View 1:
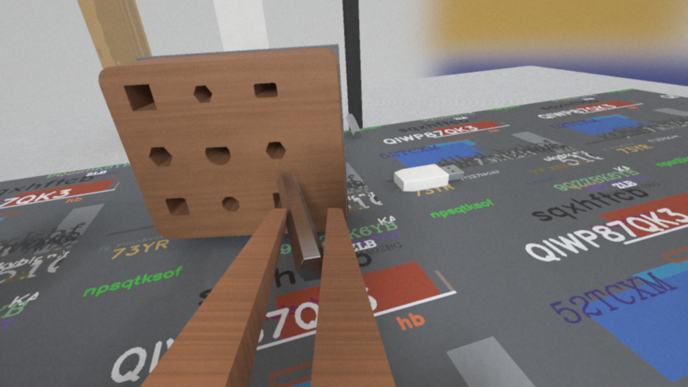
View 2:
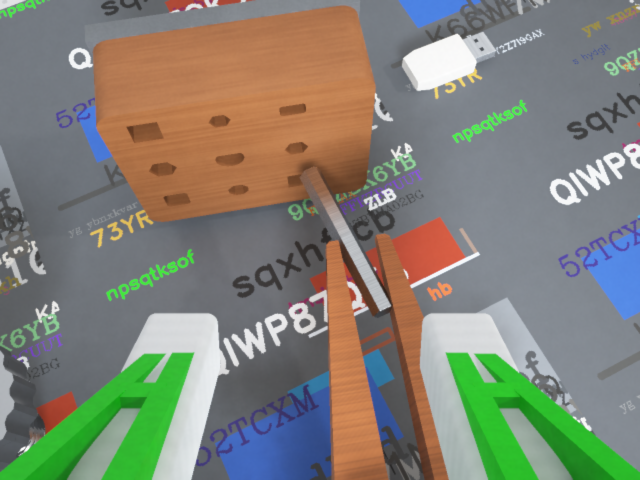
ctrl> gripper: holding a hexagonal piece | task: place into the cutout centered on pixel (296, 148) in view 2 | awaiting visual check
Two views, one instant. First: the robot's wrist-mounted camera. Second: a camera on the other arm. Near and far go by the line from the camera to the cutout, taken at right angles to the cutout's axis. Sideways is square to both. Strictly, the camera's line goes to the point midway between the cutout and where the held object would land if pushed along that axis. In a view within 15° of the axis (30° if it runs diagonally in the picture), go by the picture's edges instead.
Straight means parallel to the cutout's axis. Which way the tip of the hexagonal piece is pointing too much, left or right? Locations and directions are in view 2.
It points too much to the left.
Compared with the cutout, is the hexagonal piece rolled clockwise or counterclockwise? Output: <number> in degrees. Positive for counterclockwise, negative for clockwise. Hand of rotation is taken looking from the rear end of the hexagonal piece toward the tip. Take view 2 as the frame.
-3
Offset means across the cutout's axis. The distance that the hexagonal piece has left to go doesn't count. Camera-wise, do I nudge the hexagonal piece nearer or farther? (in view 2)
nearer
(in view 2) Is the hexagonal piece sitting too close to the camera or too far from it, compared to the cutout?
Too far
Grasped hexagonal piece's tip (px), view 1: (286, 180)
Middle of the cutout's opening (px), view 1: (275, 150)
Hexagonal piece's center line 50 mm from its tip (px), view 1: (306, 248)
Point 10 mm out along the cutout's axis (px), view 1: (270, 159)
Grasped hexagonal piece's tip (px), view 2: (309, 173)
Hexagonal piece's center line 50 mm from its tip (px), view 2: (371, 288)
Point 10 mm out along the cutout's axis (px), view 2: (300, 172)
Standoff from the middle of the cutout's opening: 4 mm
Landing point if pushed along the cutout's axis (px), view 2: (307, 162)
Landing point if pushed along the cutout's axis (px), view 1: (288, 175)
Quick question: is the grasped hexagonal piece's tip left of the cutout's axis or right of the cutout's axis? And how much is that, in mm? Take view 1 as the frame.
Right, 9 mm
